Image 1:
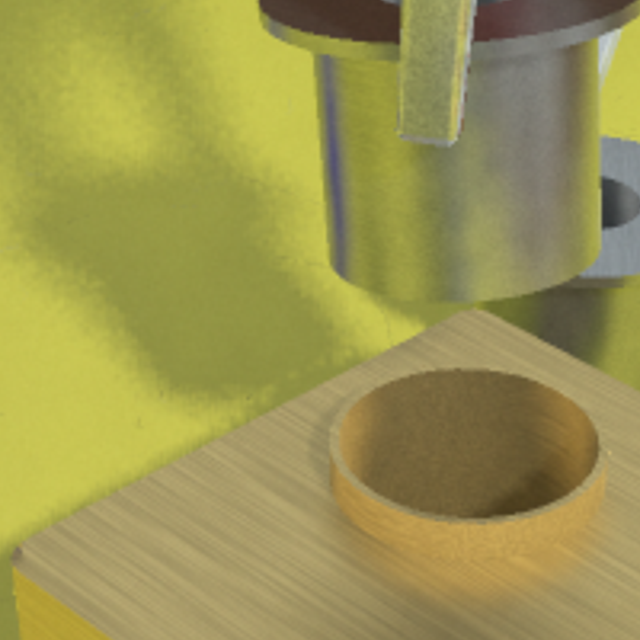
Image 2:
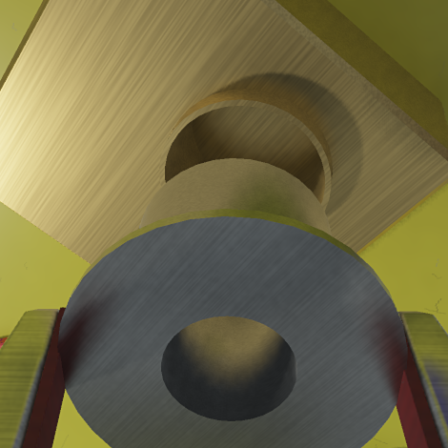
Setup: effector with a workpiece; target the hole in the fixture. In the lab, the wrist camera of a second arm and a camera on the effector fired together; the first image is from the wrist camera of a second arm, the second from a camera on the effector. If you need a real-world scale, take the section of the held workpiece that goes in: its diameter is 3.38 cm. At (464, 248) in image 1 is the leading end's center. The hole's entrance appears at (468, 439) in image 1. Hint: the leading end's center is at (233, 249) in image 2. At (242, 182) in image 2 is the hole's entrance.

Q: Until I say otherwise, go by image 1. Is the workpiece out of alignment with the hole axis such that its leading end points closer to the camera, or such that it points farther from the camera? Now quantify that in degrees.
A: closer, 8 deg
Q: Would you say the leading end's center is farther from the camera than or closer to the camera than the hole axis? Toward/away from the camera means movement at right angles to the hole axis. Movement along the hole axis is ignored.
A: farther
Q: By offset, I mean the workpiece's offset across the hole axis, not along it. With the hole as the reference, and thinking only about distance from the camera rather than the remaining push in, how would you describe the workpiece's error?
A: Further from the camera than the target
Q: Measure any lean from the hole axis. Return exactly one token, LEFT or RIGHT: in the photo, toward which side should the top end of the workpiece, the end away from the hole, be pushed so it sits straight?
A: RIGHT
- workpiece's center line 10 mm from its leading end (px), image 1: (461, 171)
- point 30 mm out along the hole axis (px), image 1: (477, 238)
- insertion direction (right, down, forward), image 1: [-0.02, 0.80, 0.61]
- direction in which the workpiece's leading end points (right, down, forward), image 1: [0.05, 0.87, 0.48]
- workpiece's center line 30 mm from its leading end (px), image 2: (229, 358)
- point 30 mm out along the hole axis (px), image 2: (217, 265)
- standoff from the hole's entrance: 27.0 mm
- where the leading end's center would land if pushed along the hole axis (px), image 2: (254, 176)
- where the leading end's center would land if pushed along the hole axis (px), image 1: (457, 428)
